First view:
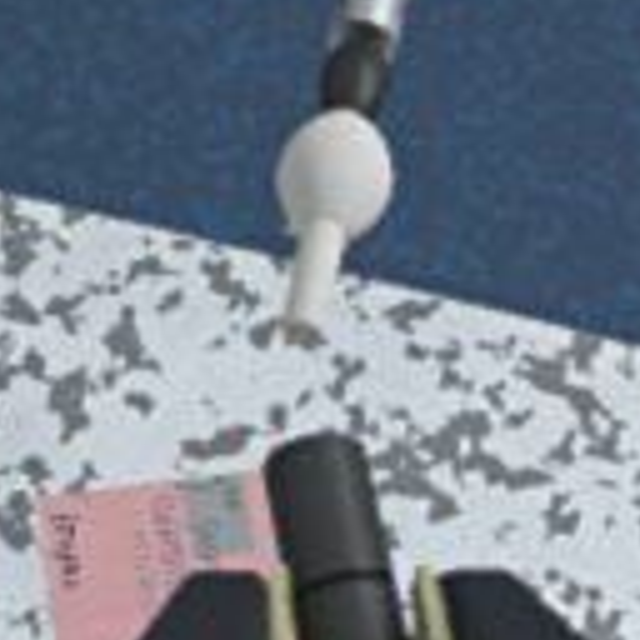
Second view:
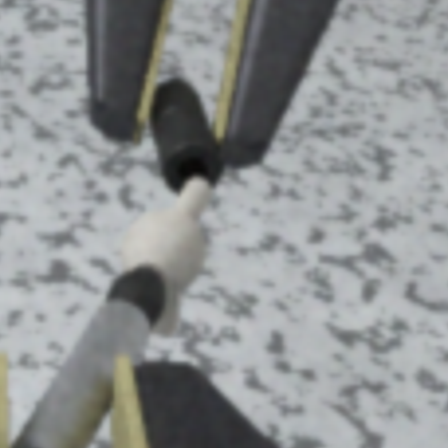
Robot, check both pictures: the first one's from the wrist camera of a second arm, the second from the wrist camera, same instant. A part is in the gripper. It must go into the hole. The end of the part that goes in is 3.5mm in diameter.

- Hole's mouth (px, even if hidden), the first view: (312, 455)
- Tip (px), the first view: (301, 333)
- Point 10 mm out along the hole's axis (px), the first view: (289, 346)
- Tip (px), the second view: (198, 191)
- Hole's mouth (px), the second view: (193, 171)
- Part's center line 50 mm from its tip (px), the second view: (69, 415)
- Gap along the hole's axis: 10.0 mm
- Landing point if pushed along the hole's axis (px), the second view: (189, 158)
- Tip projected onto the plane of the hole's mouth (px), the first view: (326, 443)
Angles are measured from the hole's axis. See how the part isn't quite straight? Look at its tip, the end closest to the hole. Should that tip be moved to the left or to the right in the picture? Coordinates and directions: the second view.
Left
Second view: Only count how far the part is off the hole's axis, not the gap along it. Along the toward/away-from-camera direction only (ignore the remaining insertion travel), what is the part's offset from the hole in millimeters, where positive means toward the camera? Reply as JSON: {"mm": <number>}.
{"mm": 2.0}
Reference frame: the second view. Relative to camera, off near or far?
Near
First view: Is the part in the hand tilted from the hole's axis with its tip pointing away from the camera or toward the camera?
Toward
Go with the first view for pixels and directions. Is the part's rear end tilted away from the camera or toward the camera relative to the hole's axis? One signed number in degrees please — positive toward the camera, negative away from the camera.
-8
